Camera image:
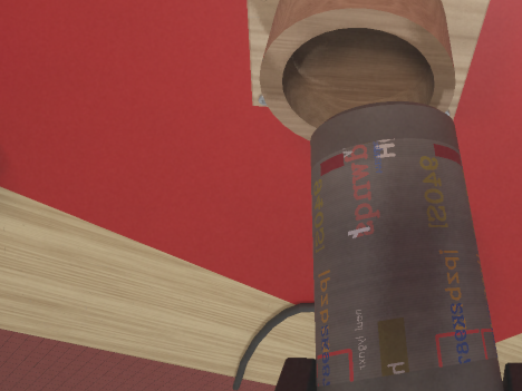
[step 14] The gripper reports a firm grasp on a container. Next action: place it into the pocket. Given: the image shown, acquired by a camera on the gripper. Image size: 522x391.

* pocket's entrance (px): [359, 88]

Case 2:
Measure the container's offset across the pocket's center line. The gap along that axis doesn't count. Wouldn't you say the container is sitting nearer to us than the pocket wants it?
No

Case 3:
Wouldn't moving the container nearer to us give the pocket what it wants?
Yes

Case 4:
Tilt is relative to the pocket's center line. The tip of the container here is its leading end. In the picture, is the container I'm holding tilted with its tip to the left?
Yes

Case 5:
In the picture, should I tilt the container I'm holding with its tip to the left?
No
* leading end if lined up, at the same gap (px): [357, 121]

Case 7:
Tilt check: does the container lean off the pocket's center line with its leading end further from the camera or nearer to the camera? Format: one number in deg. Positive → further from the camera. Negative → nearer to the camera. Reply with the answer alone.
-18

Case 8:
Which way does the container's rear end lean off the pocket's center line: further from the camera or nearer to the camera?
further
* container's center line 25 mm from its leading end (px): [391, 212]
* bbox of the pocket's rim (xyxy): [282, 27, 434, 137]
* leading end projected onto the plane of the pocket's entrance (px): [383, 98]
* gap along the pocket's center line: 14.4 mm
